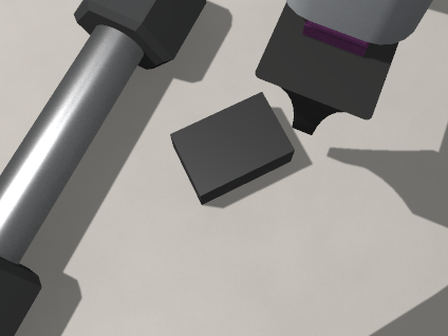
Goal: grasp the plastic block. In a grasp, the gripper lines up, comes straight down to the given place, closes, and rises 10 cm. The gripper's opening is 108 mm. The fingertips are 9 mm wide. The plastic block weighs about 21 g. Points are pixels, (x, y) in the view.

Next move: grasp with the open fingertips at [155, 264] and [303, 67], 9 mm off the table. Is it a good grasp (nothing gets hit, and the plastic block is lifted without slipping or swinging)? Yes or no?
Yes
